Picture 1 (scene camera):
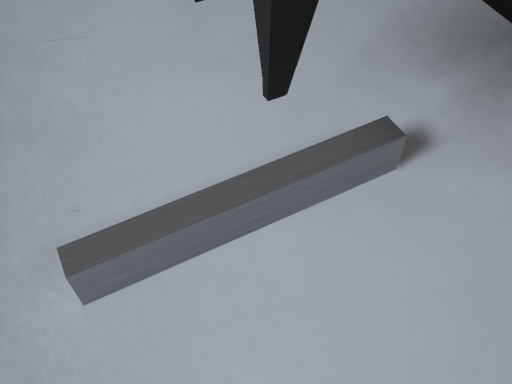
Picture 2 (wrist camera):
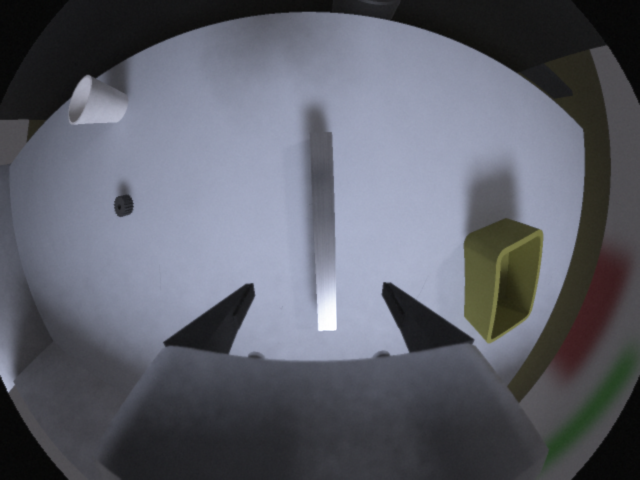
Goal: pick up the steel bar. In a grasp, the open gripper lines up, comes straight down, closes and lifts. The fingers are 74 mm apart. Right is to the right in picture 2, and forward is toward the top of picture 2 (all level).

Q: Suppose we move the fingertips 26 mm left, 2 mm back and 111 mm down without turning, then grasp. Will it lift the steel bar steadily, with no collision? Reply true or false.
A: false

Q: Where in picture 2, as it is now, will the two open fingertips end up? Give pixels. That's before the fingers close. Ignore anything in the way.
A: (259, 239) and (328, 238)

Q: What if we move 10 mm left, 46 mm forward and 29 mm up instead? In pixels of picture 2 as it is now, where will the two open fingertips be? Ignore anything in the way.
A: (201, 221) and (389, 219)

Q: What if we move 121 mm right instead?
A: (448, 283) and (516, 274)
